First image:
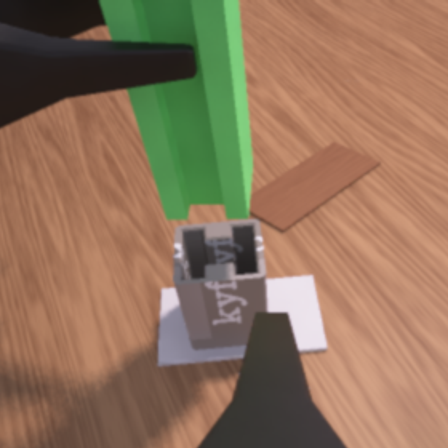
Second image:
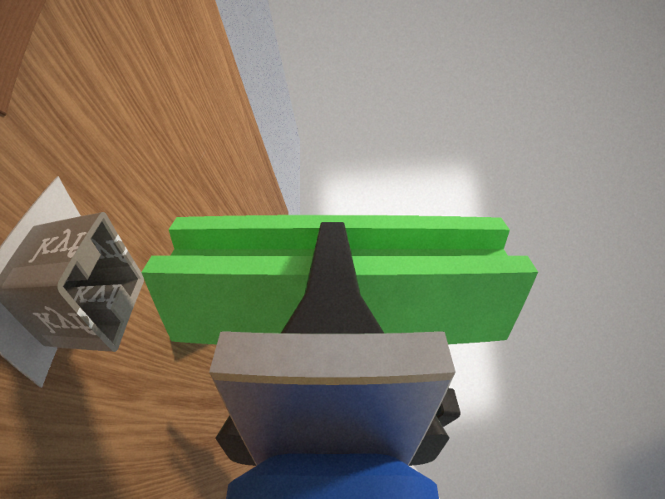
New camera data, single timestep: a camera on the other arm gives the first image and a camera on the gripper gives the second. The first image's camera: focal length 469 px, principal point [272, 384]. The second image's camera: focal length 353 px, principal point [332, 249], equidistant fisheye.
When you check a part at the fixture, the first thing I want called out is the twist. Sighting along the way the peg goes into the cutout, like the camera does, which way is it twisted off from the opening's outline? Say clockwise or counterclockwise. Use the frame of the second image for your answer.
clockwise
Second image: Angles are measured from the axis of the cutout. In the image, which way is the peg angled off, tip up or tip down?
Tip up
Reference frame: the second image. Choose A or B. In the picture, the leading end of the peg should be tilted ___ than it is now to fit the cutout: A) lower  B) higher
A
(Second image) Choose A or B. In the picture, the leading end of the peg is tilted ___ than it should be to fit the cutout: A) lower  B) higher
B
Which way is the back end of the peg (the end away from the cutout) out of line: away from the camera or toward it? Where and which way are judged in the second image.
Away from the camera
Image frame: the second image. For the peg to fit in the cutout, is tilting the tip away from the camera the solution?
Yes
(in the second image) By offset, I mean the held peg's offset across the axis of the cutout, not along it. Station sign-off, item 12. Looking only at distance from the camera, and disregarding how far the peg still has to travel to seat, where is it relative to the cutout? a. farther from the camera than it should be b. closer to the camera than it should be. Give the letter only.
a
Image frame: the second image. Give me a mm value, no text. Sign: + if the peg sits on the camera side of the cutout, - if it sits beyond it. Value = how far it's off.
-1.8
